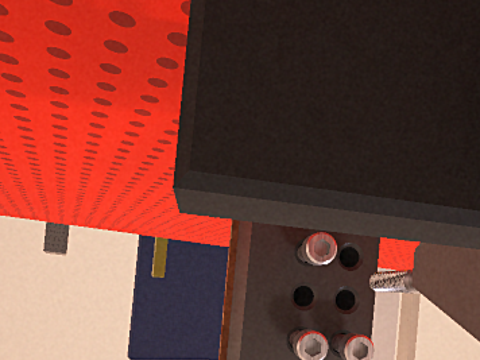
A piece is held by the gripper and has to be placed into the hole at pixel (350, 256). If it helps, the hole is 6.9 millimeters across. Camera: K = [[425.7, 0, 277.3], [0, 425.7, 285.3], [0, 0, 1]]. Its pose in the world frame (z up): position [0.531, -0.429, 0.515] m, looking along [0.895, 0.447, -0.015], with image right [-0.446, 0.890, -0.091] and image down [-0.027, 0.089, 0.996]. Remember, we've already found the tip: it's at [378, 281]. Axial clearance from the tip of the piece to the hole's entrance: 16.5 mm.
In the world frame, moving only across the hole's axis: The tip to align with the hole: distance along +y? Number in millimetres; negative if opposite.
-3.0

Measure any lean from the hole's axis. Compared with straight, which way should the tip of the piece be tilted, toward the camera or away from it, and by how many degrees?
Away from the camera, 4°

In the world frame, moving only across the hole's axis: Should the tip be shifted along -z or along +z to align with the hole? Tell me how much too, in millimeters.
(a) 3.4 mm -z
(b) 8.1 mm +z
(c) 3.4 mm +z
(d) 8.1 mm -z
d

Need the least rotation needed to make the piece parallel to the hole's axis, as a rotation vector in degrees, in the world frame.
[0, 0, 4]

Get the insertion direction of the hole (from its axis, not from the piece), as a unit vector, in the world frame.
[0.96, 0.28, 0.00]

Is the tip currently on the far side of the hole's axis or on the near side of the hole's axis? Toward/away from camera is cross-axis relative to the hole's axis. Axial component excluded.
far side
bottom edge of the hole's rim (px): [351, 267]
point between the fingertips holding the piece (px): [452, 272]
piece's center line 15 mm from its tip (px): [405, 281]
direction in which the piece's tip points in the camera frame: [-0.24, 0.00, 0.97]
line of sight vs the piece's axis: 27 degrees
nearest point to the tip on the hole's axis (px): [370, 253]
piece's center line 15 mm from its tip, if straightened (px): [402, 281]
